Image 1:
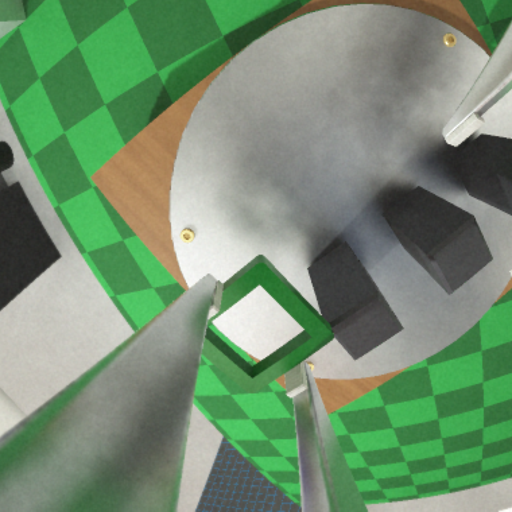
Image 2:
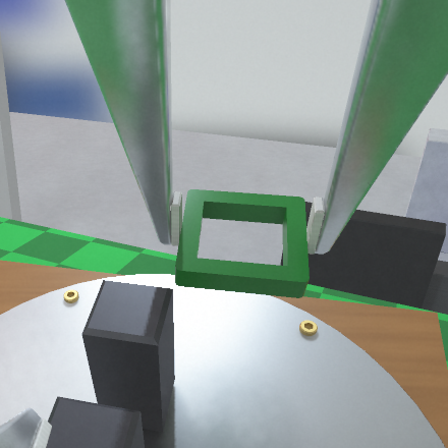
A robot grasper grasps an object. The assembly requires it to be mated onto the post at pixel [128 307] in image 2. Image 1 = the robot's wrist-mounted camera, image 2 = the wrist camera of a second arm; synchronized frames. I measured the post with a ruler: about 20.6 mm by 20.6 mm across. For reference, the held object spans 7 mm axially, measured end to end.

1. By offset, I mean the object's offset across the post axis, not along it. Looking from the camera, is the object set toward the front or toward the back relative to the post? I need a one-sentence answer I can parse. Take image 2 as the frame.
It is set toward the back.

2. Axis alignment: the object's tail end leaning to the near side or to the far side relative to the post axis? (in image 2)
Near side

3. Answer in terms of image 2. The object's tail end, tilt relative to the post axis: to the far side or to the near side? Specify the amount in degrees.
3° to the near side

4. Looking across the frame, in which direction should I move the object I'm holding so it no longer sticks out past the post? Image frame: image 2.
To the left.

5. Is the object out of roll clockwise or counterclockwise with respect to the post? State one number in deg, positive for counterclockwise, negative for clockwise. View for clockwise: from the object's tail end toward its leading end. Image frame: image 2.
4

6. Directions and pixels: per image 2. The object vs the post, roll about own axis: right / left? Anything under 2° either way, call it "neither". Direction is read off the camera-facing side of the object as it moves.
Right

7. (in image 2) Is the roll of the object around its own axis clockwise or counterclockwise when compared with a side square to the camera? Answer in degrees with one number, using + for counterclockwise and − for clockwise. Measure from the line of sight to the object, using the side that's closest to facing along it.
4

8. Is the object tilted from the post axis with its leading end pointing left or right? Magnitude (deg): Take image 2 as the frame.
2° left
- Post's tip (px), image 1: [367, 330]
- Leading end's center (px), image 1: [255, 324]
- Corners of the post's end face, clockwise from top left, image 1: [331, 328], [377, 297], [400, 330], [357, 358]
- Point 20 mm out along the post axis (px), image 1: [384, 368]
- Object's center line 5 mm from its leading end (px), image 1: [255, 332]
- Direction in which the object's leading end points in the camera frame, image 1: [-0.01, -0.17, 0.99]
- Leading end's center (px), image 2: [240, 248]
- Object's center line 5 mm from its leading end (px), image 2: [242, 235]
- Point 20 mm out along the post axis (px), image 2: [122, 252]
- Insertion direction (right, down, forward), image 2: [0.09, 0.67, 0.73]
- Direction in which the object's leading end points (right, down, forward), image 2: [0.06, 0.64, 0.77]
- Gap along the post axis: 0.002 m
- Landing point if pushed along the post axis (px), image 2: [239, 254]
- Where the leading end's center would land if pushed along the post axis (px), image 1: [255, 320]
